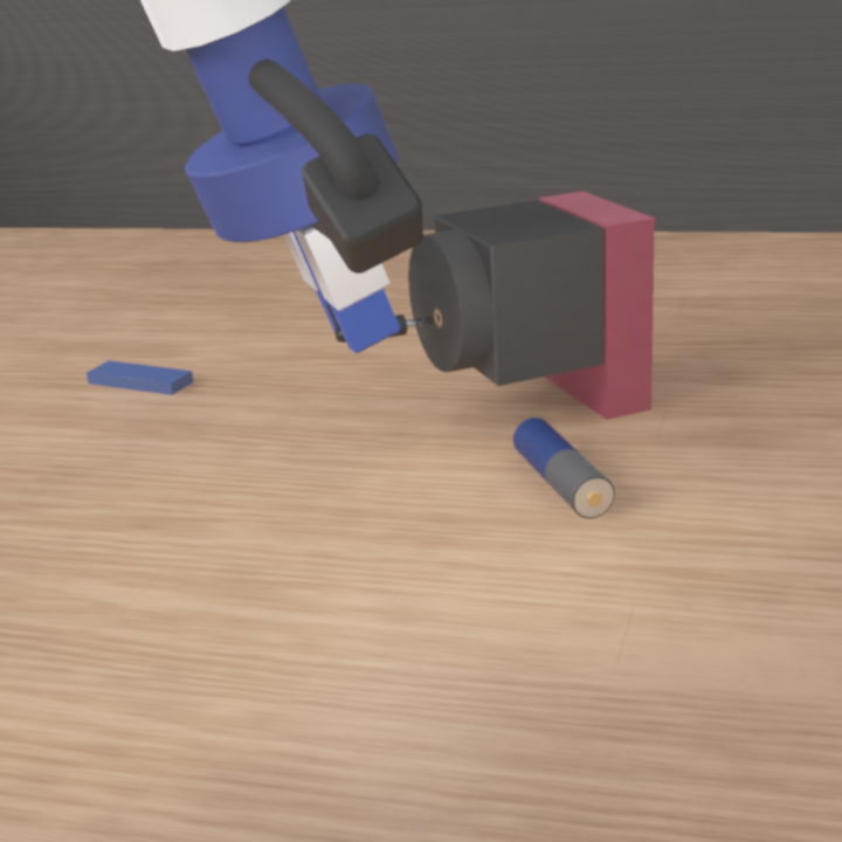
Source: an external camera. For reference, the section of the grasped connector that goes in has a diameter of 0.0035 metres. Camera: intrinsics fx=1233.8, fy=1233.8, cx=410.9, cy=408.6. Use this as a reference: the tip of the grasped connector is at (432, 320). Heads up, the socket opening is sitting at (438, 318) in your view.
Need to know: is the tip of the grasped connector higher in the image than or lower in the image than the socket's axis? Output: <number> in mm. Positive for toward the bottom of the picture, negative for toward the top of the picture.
0.5
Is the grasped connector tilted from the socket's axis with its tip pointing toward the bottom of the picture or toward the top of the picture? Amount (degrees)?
Down, 1°
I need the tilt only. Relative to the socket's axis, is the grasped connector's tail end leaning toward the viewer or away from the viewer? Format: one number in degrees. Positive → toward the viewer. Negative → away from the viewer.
2
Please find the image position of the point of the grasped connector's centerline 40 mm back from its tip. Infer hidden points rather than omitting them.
(348, 333)
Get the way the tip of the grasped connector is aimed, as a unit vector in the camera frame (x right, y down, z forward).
[0.92, -0.17, 0.35]
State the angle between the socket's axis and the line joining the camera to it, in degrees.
70°
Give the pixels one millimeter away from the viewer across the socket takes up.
0.8
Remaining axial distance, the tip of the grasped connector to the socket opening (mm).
3.1 mm
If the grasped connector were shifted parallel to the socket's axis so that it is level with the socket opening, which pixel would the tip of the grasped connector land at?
(438, 319)
